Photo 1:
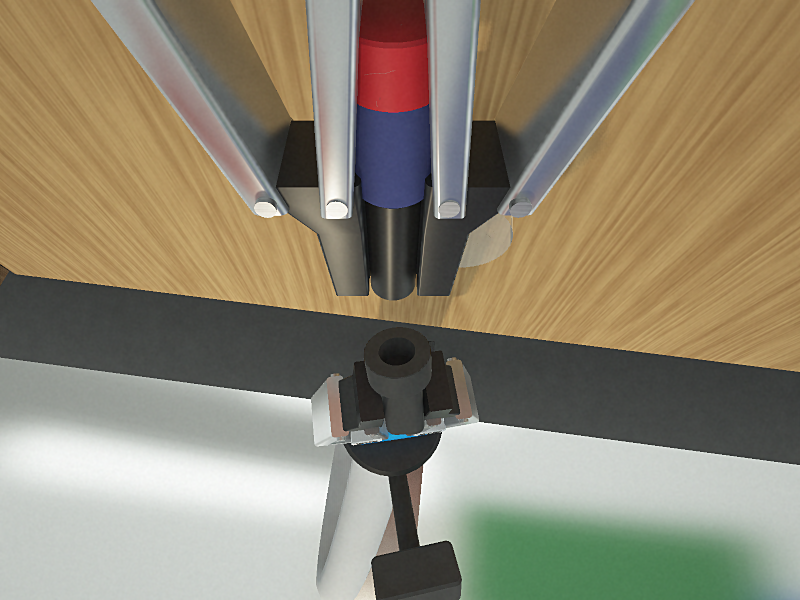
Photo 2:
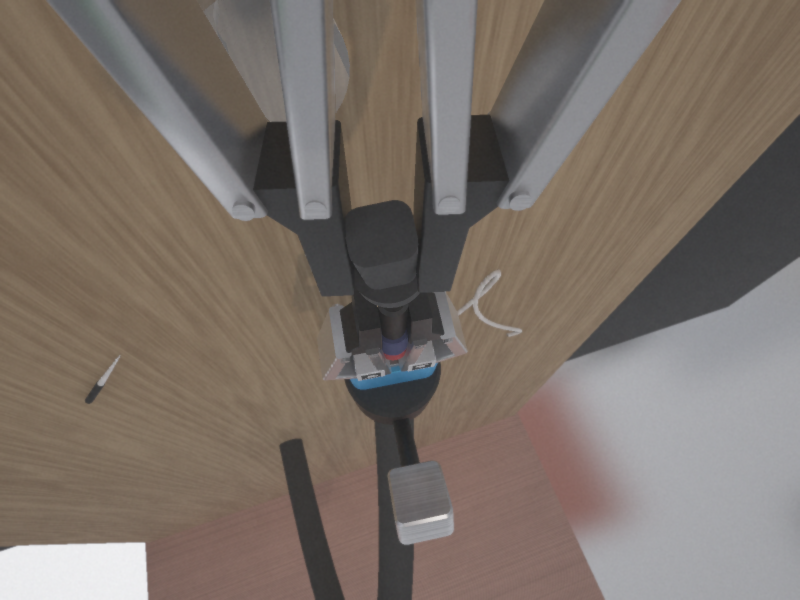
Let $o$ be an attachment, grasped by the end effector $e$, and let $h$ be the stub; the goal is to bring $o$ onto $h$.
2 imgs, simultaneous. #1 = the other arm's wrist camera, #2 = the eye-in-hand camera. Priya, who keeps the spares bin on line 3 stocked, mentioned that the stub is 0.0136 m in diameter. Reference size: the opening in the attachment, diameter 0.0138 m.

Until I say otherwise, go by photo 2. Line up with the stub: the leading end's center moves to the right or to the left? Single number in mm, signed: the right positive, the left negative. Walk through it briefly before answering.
Leading end at [390, 271], stub at [392, 300]
Gap along the axis ≈ 36.7 mm
Pushed straight on, it lands at [390, 307]
Its miss has a component of 2.2 px to the left
Scale that way ≈ 2.36 px/mm
Offset = 2.2 / 2.36 = 0.9 mm
Answer: +0.9
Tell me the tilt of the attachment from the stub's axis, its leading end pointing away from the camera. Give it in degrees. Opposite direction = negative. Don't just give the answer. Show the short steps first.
Leading end at [390, 271]
30 mm back along its center line: [384, 250]
If it were straight, that would be at [389, 226]
The difference has a component of 21.8 px nearer to the camera
At about 3.2 px/mm, that's 21.8 / 3.2 = 6.8 mm
Its tail end leans asin(6.8 / 30) = 13° that way, so its leading end points further from the camera
Answer: +13
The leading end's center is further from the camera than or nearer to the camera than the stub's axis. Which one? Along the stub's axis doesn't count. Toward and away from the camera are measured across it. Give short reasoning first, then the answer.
Photo 2: leading end at [390, 271], stub at [392, 300]
Photo 1: leading end at [396, 351], stub at [393, 285]
Let g be the gap along the axis, d the offset away from photo 2's camera, and s the offset to the right in photo 2
s ≈ -0.9 mm
In photo 2 it looks 10.1 mm out along the axis: 0.35 g + 0.94 d + 0.01 s = 10.1
In photo 1 it looks 24.3 mm out along the axis: 0.6 g - 0.78 d + 0.15 s = 24.3
Solving: g = 36.9 mm, d = -3.0 mm
Answer: nearer
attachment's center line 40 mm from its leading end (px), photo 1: [404, 411]
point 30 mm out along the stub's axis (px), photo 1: [393, 335]
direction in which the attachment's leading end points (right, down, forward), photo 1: [-0.09, -0.73, -0.68]
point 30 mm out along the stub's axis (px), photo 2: [392, 271]
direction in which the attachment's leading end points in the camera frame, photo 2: [0.04, 0.12, 0.99]
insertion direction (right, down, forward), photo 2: [0.00, 0.34, 0.94]
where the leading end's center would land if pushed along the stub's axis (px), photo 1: [397, 292]
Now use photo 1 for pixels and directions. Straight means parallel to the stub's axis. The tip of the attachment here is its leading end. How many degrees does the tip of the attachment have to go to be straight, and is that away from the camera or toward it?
12°, toward the camera
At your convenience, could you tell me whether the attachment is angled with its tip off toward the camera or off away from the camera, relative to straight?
Away
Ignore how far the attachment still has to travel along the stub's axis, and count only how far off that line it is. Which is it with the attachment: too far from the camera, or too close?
Too close to the camera, 2.8 mm.
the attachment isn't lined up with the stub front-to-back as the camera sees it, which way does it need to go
back, away from the camera
